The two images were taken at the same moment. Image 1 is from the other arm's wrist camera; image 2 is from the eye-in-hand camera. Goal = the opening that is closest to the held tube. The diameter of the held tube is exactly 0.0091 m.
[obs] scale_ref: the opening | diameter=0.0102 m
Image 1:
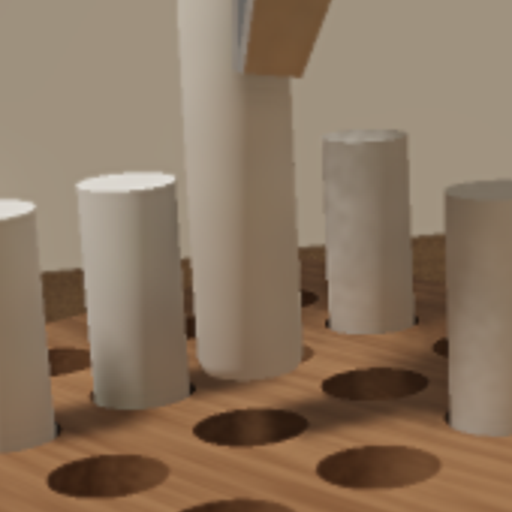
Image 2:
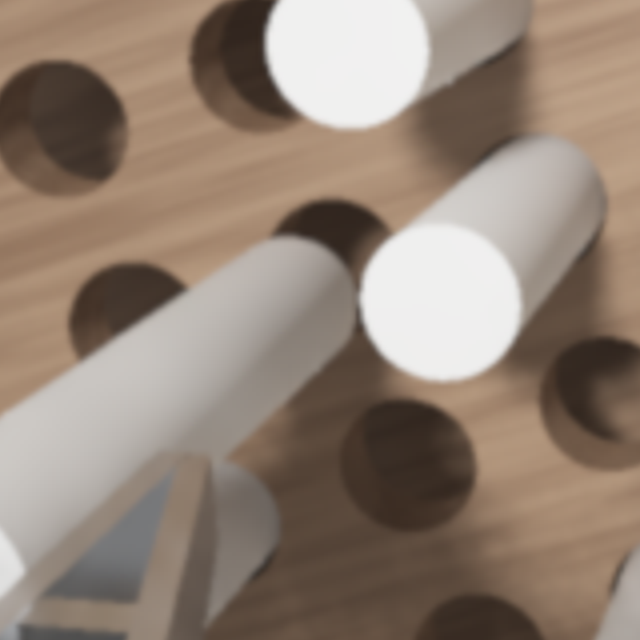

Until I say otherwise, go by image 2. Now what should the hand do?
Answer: It's lined up and straight, so guide it straight in.
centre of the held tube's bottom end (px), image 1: (251, 366)
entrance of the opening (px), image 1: (250, 426)
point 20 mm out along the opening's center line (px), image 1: (236, 202)
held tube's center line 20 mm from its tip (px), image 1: (238, 137)
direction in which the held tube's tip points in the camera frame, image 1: [0.03, 0.98, 0.22]
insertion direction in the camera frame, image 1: [0.03, 0.98, 0.22]
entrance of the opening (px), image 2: (334, 267)
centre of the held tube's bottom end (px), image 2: (296, 298)
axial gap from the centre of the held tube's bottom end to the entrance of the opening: 5.6 mm
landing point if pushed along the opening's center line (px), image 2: (330, 271)
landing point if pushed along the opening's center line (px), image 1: (255, 427)
